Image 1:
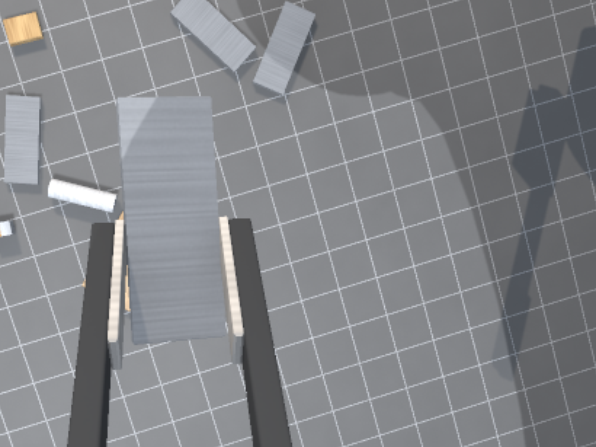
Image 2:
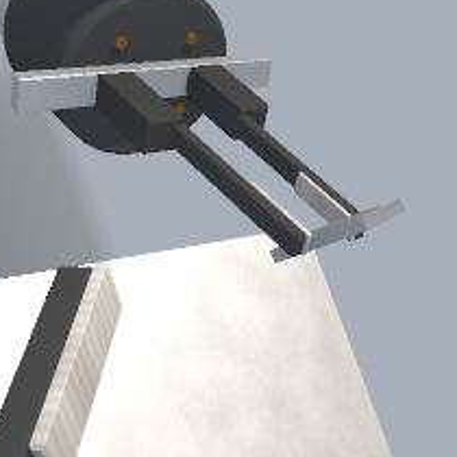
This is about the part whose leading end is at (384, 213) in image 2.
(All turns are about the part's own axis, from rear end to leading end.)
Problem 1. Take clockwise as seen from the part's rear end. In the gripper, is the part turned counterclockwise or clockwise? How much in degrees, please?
9° clockwise

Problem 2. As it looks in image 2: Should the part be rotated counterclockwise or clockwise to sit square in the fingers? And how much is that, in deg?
9° clockwise
